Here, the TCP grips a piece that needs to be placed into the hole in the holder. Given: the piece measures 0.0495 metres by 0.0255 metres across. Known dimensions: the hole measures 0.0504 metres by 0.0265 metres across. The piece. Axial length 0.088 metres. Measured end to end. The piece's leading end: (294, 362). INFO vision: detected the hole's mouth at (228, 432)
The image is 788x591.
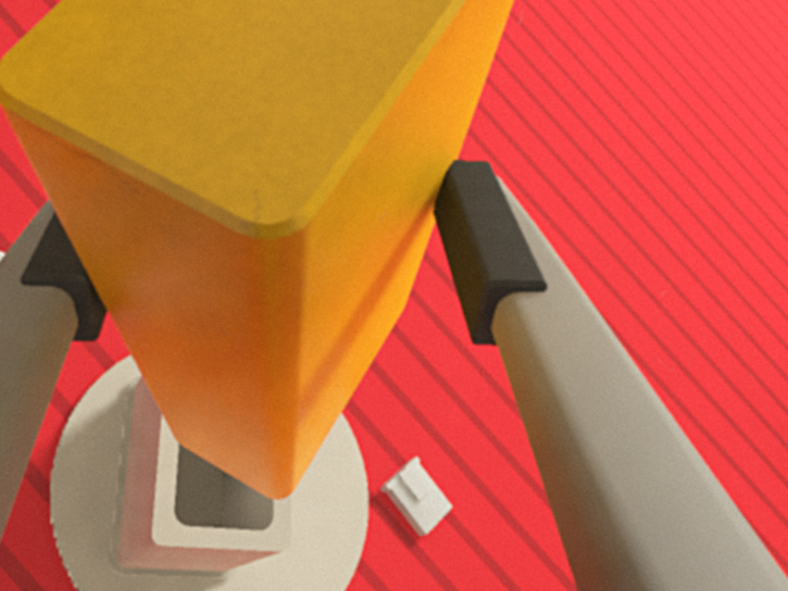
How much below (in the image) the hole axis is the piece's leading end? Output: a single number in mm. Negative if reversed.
3.0
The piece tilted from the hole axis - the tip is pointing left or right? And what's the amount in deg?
Right, 21°
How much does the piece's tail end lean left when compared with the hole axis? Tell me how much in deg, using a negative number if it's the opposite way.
21
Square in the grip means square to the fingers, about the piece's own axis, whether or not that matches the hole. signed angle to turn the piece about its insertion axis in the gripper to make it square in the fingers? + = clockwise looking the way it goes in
-31°
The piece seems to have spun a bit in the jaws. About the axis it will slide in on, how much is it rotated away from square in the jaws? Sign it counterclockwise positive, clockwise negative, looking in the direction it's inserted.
-31°
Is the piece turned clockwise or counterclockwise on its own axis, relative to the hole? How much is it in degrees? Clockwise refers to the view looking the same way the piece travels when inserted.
Clockwise, 31°
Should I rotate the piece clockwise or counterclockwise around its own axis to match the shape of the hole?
Counterclockwise
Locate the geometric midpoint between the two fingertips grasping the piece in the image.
(288, 185)
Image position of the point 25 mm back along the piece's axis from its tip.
(296, 304)
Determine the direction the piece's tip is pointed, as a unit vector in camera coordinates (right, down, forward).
[-0.04, 0.40, 0.92]
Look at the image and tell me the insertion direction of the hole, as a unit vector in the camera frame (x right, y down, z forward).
[-0.40, 0.37, 0.84]
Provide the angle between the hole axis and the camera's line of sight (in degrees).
23°
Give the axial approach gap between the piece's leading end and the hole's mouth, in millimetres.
59.2 mm
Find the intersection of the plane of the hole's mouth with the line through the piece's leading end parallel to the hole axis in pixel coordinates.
(209, 441)
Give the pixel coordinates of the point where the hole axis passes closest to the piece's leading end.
(318, 352)
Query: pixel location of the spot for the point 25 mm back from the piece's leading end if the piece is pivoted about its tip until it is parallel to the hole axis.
(352, 308)
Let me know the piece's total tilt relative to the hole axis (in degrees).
21°
